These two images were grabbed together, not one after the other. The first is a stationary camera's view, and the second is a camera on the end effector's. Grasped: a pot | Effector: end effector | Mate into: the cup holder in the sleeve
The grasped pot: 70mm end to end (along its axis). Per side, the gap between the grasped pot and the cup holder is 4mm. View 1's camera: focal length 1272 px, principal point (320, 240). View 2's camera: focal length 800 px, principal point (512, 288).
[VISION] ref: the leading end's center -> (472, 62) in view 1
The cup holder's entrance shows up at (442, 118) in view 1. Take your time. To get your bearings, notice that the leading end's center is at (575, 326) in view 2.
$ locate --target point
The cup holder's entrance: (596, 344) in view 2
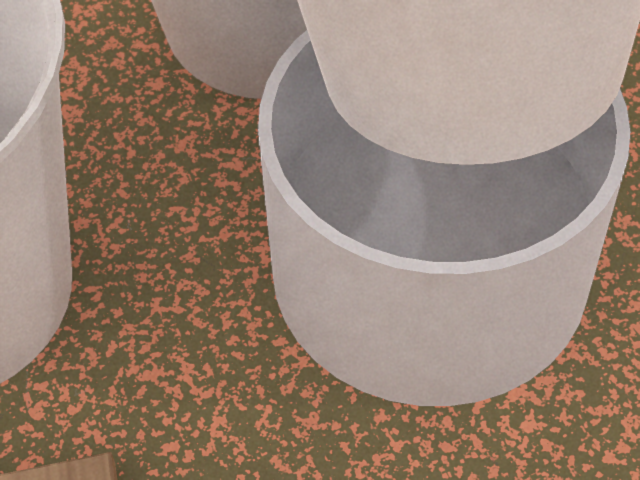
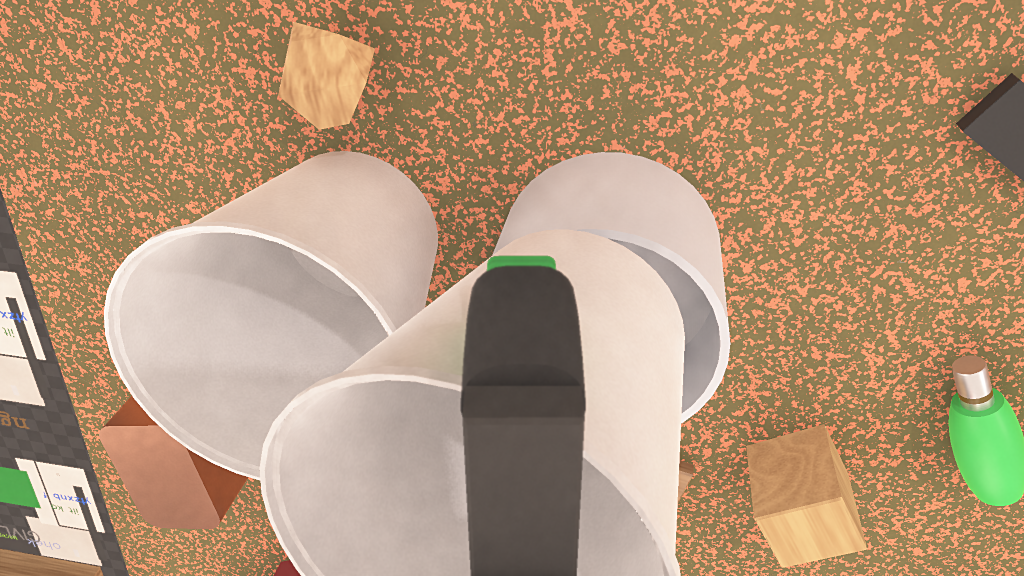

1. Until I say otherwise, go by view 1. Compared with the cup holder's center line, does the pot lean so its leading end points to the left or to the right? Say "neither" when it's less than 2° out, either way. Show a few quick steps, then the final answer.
Leading end at (472, 62)
10 mm back along its center line: (471, 14)
If it were straight, that would be at (477, 20)
The difference has a component of 6.5 px to the left
At about 6.2 px/mm, that's 6.5 / 6.2 = 1.0 mm
Its rear end leans asin(1.0 / 10) = 6° that way, so its leading end points to the right
Answer: Right
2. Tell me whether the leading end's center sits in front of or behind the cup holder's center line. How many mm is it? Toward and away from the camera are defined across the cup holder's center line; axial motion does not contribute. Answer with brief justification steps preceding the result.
View 1: leading end at (472, 62), cup holder at (442, 118)
View 2: leading end at (575, 326), cup holder at (596, 344)
Let g be the gap along the axis, d the offset away from view 1's camera, and s the offset to the right in view 1
s ≈ 4.0 mm
In view 1 it looks 9.8 mm out along the axis: 0.64 g + 0.77 d - 0.01 s = 9.8
In view 2 it looks -3.3 mm out along the axis: 0.58 g - 0.41 d - 0.7 s = -3.3
Solving: g = 5.1 mm, d = 8.5 mm
Answer: Behind, 8.5 mm
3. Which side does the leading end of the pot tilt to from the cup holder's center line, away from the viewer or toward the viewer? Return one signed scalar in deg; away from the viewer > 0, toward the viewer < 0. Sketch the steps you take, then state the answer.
If it were straight, the pot would be seen about 42° from end-on
It's seen about 51° from end-on
Its rear end leans 51 - 42 = 9° away from the viewer, so its leading end points toward the viewer
Answer: -9
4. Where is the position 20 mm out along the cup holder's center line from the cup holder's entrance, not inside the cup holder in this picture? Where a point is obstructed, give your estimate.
(450, 35)
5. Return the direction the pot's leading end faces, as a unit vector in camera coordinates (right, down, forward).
[0.11, 0.68, 0.72]
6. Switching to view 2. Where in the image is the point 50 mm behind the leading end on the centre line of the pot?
(497, 475)
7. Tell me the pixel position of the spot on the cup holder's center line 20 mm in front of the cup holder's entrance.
(588, 397)
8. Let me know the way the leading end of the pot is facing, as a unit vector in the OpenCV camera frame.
[0.34, -0.50, 0.80]
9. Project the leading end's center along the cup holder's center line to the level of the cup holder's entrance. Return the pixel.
(577, 314)
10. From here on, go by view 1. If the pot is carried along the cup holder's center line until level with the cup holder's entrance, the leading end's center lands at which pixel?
(470, 82)
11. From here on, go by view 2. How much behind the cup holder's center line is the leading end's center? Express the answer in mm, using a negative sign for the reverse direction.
-7.6
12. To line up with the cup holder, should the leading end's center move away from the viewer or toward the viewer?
Away
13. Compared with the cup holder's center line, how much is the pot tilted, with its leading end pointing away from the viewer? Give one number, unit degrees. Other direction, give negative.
-1
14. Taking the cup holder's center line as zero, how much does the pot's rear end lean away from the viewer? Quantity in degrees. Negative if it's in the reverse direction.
1
